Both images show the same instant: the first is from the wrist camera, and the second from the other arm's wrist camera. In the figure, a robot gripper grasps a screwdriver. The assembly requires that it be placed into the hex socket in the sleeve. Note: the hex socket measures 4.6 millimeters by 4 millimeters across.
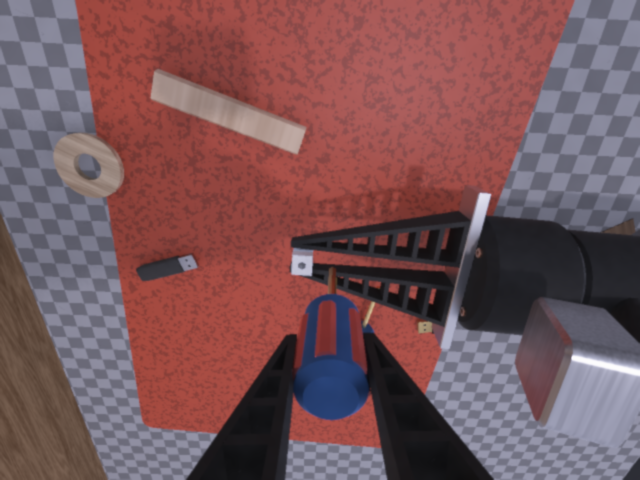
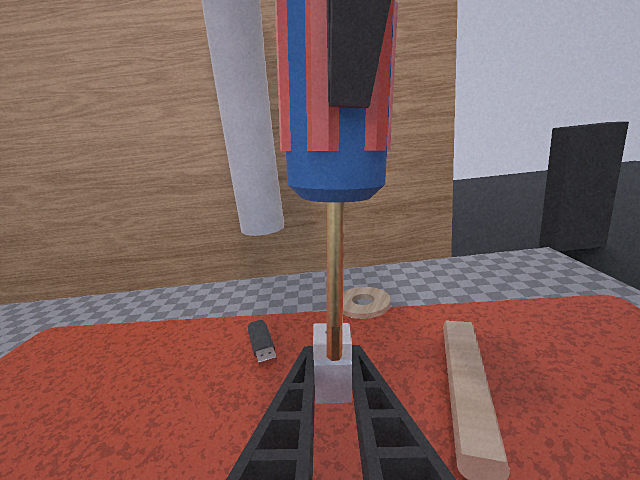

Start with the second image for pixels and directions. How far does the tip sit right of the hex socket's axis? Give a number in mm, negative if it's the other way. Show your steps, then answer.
Tip at [334, 357], hex socket at [331, 332]
Gap along the axis ≈ 3.3 mm
Pushed straight in, it lands at [334, 367]
Its miss has a component of 1.9 px right
Scale that way ≈ 3.51 px/mm
Offset = 1.9 / 3.51 = 0.5 mm
Answer: 0.5
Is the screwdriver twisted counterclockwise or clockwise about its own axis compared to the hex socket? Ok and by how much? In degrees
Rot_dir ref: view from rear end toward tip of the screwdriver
Can't tell exactly from this view: probably between 11° clockwise and 20° counterclockwise. A closer look or another angle would help.
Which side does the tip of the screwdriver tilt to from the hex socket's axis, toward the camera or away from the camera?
Toward
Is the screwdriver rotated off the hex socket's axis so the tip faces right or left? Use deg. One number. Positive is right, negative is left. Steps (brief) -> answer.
Tip at [334, 357]
50 mm back along its center line: [336, 157]
If it were straight, that would be at [329, 158]
The difference has a component of 6.3 px right
At about 4.7 px/mm, that's 6.3 / 4.7 = 1.3 mm
Its rear end leans asin(1.3 / 50) = 1° that way, so its tip points left
Answer: -1
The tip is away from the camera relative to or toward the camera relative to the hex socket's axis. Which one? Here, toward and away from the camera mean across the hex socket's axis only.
Toward
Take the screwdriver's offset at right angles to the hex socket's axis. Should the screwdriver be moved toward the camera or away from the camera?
away from the camera
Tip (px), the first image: [332, 270]
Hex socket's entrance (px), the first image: [301, 265]
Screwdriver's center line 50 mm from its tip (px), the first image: [331, 326]
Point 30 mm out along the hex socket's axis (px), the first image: [298, 295]
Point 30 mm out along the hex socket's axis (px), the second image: [329, 239]
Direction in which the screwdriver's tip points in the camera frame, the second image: [0.00, 0.96, 0.27]
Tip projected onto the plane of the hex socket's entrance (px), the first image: [332, 267]
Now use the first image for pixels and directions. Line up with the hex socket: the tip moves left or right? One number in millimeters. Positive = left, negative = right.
16.0
